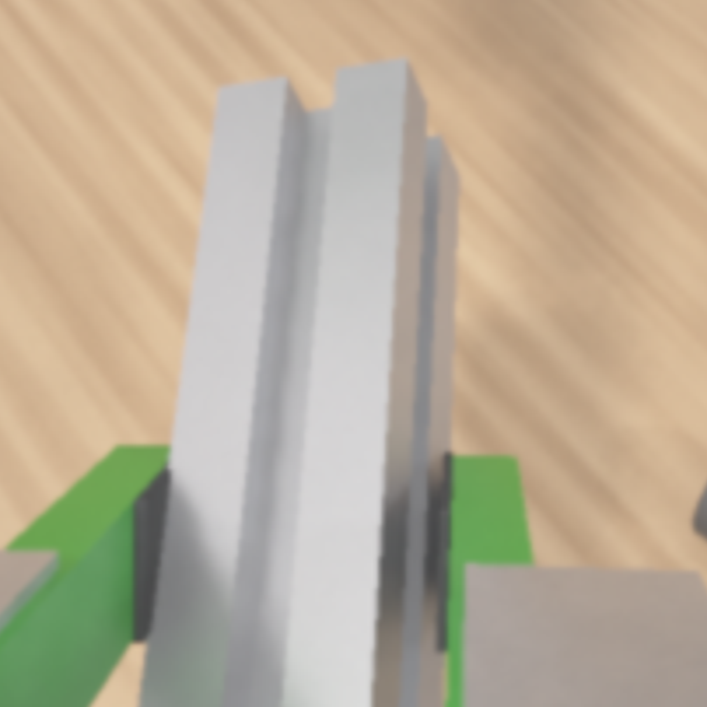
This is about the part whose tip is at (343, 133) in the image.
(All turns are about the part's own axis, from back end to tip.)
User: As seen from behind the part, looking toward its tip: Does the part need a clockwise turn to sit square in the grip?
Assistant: yes
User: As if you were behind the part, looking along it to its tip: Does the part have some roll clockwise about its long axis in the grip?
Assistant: no
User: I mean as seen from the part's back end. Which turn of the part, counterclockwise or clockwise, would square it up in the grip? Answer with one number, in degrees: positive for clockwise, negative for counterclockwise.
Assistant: 16
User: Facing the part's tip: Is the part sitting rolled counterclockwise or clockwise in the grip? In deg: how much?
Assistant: 16 deg clockwise
